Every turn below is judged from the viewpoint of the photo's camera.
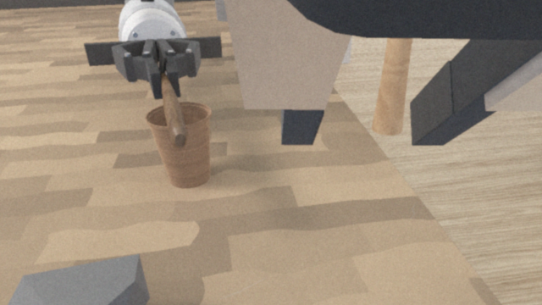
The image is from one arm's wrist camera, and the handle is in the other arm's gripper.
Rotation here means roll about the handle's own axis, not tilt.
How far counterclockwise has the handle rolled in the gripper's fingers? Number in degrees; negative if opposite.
-11
